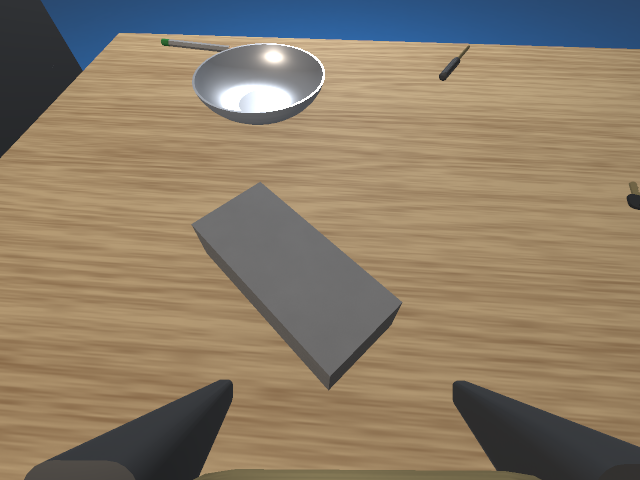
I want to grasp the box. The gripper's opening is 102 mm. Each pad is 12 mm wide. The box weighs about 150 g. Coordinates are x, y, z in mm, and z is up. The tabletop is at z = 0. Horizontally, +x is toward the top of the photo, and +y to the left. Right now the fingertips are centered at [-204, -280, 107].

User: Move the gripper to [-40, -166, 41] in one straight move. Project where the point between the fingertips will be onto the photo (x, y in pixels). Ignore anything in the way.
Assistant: [207, 211]

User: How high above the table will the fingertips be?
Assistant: 41 mm

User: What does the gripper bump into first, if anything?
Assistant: The box

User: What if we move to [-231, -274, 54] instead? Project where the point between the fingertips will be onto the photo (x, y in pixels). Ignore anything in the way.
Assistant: [328, 462]

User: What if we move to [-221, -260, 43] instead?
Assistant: [303, 442]

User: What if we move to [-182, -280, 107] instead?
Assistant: [340, 343]

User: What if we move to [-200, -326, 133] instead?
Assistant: [458, 366]

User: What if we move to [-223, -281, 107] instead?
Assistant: [347, 438]

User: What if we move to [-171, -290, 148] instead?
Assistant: [367, 286]

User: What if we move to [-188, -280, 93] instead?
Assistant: [339, 362]

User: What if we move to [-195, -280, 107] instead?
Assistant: [341, 370]
